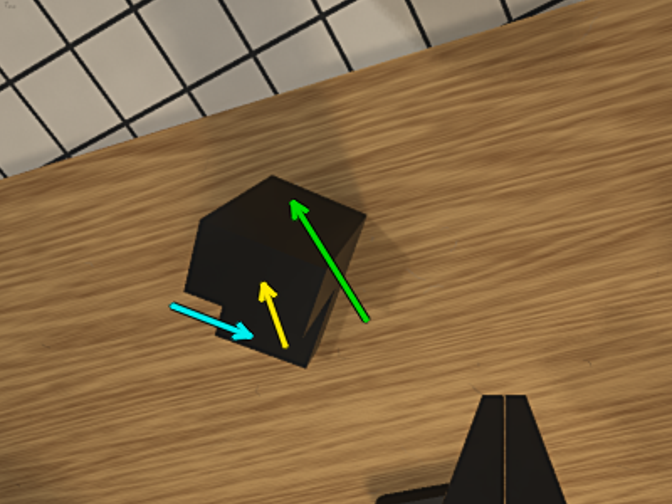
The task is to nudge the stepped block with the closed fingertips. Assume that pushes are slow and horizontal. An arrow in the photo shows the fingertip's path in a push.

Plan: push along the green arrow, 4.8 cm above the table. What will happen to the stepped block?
It slides, and turns counterclockwise by about 25° (seen from above).
